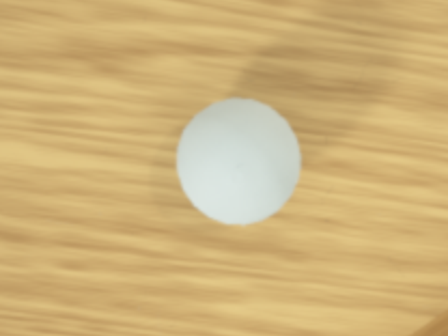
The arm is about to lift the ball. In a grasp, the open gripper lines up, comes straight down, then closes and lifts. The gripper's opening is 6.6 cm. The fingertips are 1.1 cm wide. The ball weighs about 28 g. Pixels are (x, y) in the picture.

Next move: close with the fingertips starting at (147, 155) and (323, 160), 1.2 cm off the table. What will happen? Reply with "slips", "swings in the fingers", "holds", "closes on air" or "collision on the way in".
holds
